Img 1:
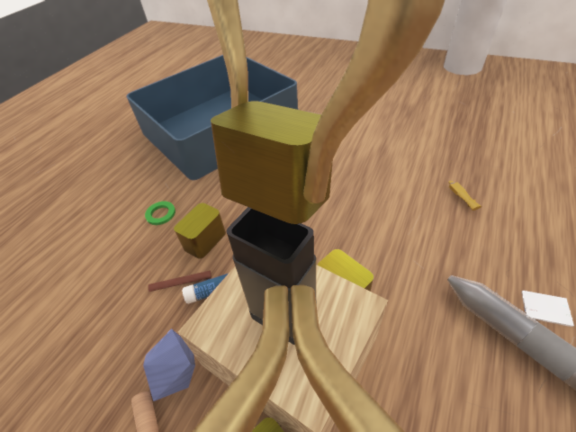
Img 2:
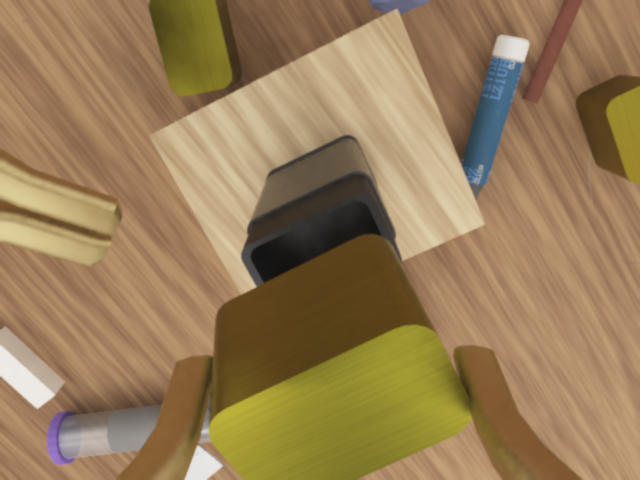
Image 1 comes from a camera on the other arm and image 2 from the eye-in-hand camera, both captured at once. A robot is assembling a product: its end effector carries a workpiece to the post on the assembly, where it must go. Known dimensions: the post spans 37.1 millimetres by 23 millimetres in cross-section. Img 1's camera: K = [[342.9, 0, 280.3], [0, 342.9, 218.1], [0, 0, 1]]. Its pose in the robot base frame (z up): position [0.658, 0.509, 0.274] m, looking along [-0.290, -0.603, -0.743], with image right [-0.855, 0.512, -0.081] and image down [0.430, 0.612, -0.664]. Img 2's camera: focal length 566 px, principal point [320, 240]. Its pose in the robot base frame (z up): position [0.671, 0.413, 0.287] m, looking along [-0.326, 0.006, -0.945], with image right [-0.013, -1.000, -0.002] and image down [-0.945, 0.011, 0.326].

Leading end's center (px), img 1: [275, 193]
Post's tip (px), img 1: [269, 231]
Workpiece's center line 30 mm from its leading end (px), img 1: [272, 126]
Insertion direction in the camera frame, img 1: [0.08, 0.66, 0.74]
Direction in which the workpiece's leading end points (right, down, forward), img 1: [0.02, 0.79, 0.61]
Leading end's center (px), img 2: [320, 315]
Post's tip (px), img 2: [321, 259]
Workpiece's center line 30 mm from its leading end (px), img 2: [342, 414]
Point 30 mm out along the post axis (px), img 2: [321, 311]
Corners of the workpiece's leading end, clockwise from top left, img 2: [205, 311], [381, 224], [428, 319], [267, 395]
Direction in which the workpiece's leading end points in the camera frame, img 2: [-0.13, -0.46, 0.88]
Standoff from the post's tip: 21.4 mm
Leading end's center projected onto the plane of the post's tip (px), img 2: [320, 277]
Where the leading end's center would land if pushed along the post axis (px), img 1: [279, 226]

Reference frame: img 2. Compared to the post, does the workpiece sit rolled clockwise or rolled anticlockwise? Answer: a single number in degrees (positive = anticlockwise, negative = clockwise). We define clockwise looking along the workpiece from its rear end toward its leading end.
1

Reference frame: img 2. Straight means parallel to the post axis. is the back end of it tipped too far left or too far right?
right

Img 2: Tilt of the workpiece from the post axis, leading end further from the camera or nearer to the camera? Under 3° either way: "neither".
Nearer

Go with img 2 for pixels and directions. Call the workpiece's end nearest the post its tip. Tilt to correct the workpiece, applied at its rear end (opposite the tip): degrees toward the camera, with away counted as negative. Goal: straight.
9°

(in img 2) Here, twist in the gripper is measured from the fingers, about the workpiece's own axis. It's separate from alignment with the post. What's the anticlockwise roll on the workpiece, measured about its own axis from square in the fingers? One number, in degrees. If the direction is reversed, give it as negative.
24

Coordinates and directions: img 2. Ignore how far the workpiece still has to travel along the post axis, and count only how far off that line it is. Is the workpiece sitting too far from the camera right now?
Yes

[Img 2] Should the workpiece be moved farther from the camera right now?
No
